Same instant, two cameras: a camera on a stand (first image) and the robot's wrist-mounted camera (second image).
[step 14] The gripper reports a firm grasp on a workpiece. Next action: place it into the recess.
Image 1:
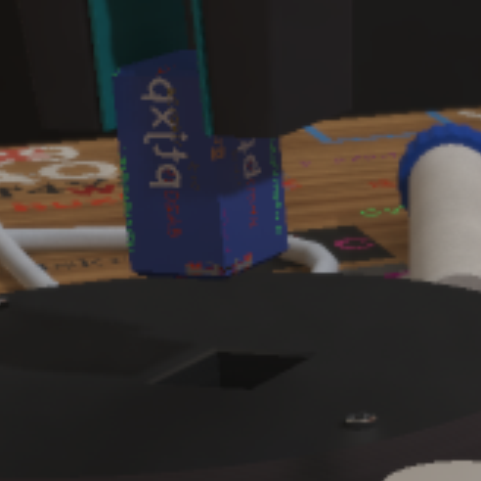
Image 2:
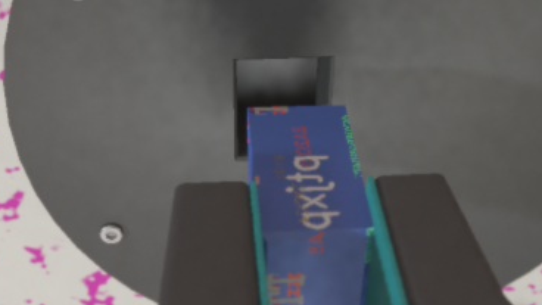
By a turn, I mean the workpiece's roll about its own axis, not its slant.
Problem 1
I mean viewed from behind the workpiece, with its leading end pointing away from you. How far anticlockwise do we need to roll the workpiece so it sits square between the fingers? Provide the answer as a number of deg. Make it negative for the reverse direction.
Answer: 0.0

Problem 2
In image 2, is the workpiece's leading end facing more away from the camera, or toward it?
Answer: away
